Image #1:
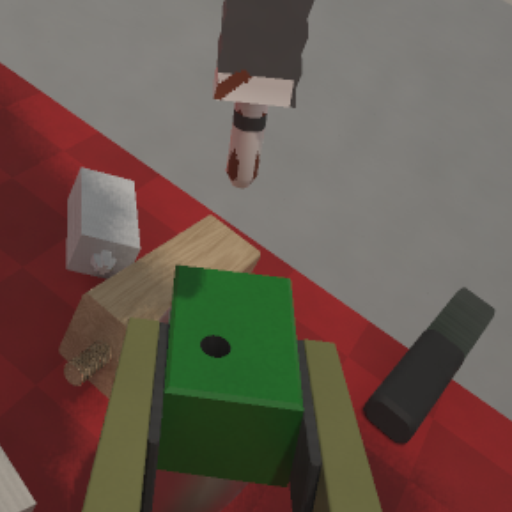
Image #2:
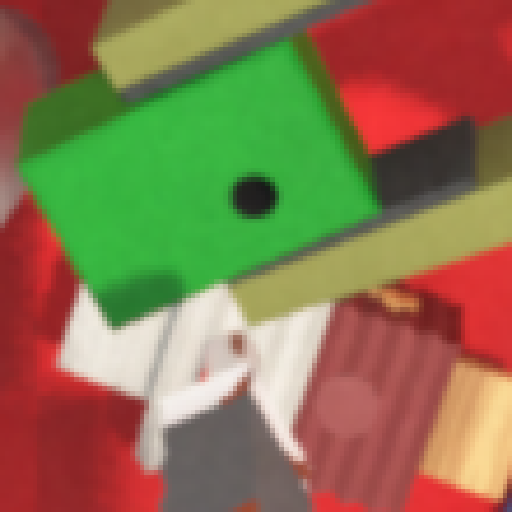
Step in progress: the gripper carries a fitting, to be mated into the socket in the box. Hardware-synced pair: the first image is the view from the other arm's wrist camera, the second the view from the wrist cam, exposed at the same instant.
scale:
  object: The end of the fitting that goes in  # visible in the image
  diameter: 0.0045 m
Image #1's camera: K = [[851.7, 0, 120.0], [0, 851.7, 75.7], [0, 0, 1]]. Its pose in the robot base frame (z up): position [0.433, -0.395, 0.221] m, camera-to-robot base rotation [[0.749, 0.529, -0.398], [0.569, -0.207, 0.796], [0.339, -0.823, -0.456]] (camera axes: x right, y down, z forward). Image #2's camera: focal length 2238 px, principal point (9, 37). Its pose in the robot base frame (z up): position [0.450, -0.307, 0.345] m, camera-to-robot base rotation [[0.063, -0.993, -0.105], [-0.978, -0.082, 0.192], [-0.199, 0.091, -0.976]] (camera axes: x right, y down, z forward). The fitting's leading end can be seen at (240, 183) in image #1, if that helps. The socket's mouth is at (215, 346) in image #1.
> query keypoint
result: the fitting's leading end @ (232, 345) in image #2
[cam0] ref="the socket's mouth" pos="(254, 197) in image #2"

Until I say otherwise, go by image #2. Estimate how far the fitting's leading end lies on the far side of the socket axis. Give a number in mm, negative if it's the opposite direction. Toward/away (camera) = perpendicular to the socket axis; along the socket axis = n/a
+0.7

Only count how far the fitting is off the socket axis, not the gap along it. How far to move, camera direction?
0.7 mm toward the camera.

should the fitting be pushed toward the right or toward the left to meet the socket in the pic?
toward the right

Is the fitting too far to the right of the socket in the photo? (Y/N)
N

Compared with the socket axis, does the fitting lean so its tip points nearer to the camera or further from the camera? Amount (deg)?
0 deg
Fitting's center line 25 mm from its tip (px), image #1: (263, 22)
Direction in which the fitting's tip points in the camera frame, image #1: [-0.06, 0.89, 0.45]
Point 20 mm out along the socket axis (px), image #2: (260, 290)
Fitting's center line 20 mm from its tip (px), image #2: (237, 469)
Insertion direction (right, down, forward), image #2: [0.07, -0.35, 0.93]
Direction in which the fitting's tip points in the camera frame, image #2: [0.07, -0.35, 0.93]
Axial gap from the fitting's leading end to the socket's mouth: 28.6 mm
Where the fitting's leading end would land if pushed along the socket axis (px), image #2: (226, 204)
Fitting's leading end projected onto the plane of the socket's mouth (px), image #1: (218, 334)
